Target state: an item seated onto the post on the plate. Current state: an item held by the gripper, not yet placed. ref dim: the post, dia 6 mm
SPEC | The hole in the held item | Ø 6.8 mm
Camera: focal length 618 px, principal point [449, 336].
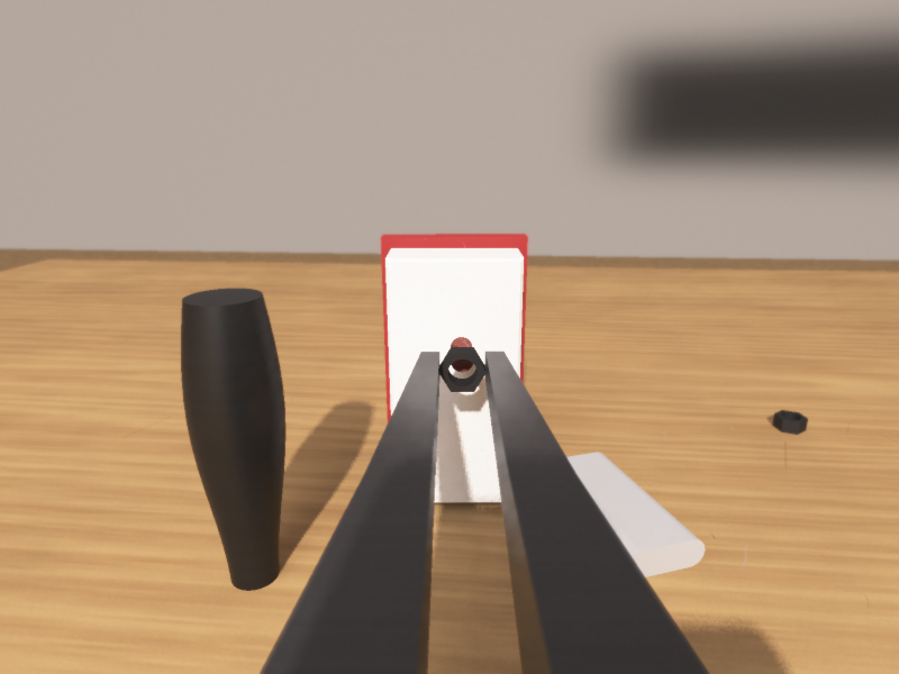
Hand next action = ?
It's lined up and straight, so guide it straight on.

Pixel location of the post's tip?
[462, 361]

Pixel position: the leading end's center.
[462, 365]

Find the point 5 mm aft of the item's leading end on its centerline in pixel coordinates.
[462, 372]

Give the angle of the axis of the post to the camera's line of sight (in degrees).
20°

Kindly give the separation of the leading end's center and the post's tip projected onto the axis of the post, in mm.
2.8 mm

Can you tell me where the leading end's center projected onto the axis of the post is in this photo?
[462, 365]

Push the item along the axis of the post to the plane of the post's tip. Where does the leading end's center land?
[462, 361]
